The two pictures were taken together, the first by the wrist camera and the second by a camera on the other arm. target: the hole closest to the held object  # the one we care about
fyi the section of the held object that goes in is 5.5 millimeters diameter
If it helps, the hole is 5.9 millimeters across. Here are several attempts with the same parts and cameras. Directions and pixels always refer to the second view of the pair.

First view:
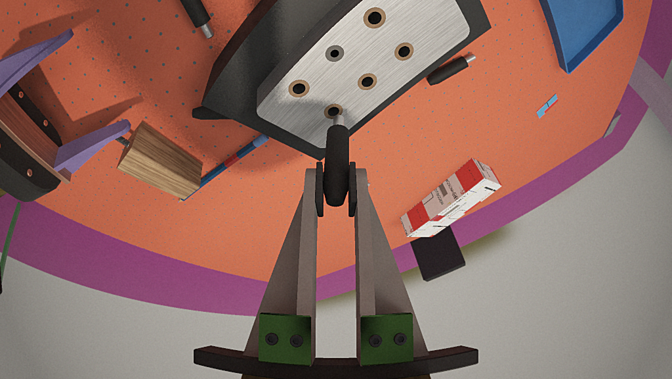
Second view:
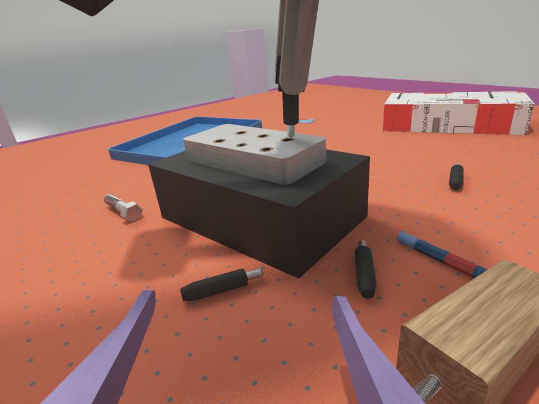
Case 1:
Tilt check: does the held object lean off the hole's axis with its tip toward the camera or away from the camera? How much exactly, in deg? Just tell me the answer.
Away, 14°
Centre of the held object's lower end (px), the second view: (291, 135)
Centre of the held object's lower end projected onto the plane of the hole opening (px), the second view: (291, 138)
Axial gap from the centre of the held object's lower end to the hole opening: 2 mm

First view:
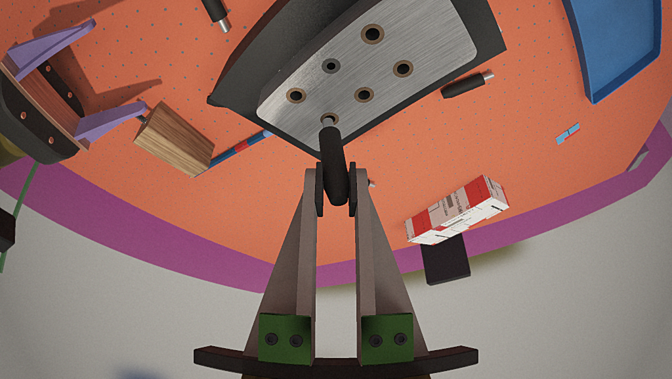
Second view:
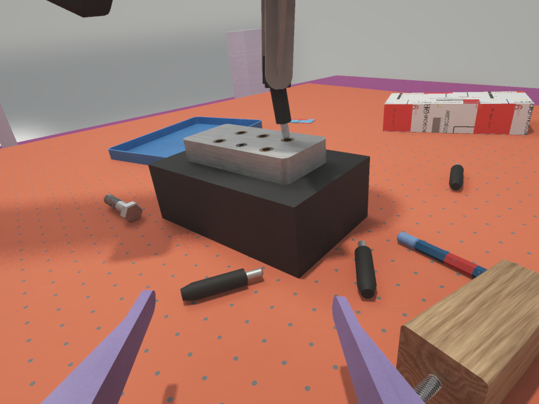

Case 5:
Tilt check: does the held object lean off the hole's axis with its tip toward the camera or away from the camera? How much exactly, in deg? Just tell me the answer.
Toward, 2°
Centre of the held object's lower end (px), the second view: (286, 137)
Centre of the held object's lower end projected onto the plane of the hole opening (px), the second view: (286, 140)
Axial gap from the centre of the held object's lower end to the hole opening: 2 mm

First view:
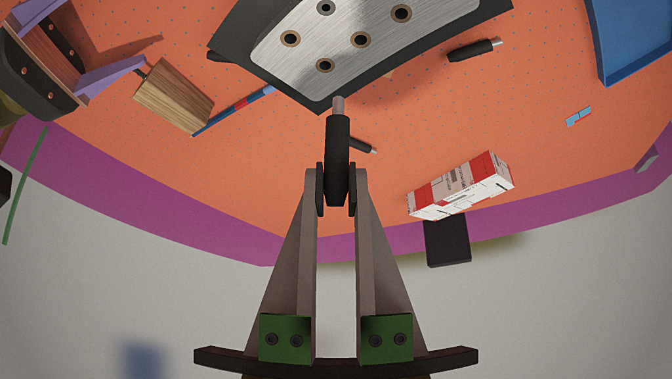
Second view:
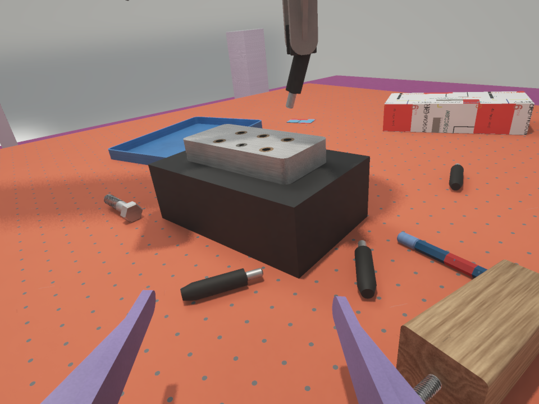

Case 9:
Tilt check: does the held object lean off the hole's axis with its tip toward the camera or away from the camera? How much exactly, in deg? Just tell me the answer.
Toward, 1°
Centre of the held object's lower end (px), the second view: (289, 107)
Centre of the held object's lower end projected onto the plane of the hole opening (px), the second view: (291, 136)
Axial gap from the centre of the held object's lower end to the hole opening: 20 mm
